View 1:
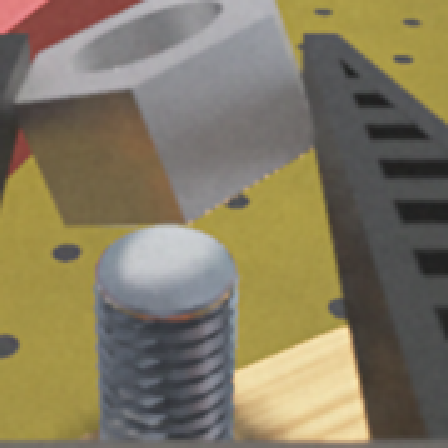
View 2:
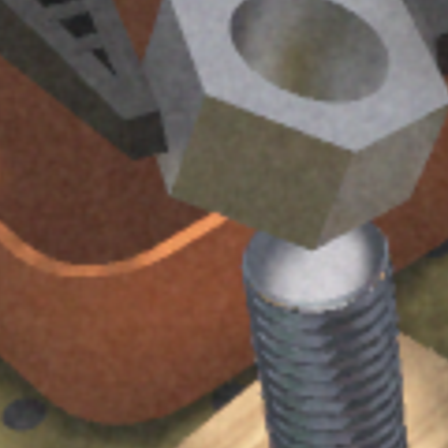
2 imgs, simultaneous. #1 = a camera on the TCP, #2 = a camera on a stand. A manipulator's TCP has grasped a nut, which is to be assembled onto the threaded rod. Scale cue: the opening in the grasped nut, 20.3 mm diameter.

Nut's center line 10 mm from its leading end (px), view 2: (294, 87)
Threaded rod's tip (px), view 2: (315, 253)

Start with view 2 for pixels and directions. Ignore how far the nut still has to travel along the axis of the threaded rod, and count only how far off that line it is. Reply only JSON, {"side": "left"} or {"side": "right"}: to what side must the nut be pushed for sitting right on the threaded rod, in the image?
{"side": "right"}

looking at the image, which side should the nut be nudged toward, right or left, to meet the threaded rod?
right
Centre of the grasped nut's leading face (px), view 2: (271, 146)
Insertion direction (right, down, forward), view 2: [0.05, 0.71, 0.71]
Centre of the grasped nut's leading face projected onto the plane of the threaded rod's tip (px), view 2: (285, 253)
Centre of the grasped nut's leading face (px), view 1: (192, 155)
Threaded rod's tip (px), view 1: (165, 266)
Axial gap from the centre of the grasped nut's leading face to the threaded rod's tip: 18.3 mm
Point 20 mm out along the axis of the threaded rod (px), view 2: (301, 136)
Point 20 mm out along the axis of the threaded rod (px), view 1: (164, 137)
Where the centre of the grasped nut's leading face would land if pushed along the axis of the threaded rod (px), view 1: (192, 273)

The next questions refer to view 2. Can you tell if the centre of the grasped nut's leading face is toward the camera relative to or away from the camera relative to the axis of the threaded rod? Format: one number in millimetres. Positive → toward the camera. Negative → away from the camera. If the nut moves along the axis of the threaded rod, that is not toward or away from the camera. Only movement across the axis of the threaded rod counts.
-0.6

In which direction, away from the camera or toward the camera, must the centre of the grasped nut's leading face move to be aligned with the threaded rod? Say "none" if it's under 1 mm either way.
none

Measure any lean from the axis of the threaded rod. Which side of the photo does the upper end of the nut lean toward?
The right.

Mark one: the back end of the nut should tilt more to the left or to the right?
left
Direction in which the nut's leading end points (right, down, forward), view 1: [0.35, 0.90, 0.25]
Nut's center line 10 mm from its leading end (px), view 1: (164, 85)

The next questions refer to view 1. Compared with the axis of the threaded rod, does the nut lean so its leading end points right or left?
Right
